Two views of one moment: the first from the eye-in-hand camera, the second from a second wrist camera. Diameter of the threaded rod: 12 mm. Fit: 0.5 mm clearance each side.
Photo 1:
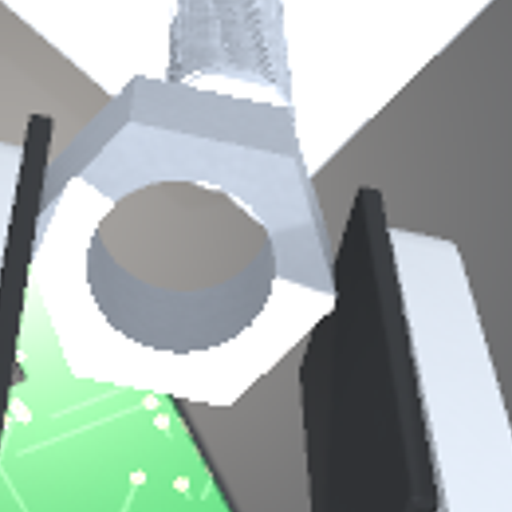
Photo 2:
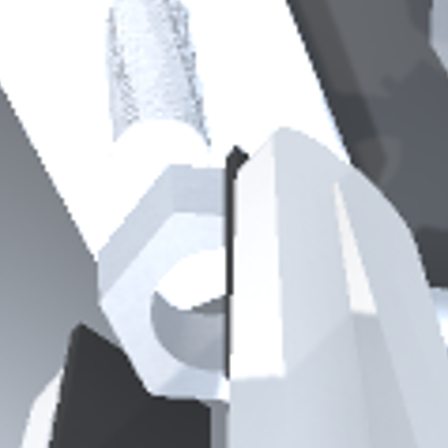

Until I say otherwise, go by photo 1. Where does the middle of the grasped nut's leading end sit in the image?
[183, 210]
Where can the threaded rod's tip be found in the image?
[228, 132]
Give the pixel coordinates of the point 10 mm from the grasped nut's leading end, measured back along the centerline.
[180, 267]
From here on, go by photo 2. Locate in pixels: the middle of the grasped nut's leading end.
[214, 257]
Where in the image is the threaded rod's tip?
[160, 166]
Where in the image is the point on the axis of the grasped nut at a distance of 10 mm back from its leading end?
[222, 310]
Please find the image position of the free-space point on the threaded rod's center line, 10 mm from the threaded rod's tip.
[164, 206]
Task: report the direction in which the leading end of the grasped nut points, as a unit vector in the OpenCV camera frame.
[-0.08, -0.53, 0.84]
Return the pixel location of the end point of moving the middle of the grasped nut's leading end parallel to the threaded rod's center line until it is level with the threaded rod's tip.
[198, 150]
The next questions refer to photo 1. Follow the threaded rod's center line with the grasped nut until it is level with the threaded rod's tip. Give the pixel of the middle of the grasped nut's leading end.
[189, 98]
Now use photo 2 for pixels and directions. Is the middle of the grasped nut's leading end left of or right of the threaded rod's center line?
Right
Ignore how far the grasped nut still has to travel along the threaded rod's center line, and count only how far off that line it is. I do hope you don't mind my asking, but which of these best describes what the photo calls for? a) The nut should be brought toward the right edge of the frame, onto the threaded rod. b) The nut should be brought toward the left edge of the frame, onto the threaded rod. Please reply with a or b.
b
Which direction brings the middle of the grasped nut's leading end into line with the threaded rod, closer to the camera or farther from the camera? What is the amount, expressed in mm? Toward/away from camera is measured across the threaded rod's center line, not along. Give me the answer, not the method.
1 mm farther
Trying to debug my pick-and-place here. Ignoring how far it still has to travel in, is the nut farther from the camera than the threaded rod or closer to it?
Closer
